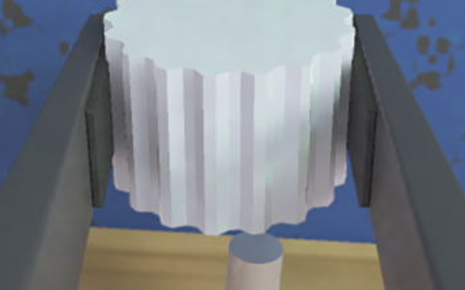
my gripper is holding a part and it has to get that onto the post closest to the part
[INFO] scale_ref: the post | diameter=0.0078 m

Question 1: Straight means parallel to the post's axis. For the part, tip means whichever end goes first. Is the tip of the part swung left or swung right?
It's swung right.
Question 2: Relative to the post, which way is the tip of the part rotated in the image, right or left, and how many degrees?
Right, 4 degrees
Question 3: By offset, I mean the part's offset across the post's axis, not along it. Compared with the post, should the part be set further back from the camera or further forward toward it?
Further back
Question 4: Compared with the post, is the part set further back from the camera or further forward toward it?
Further forward
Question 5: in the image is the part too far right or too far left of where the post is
too far left
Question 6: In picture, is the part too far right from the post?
No
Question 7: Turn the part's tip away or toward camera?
toward
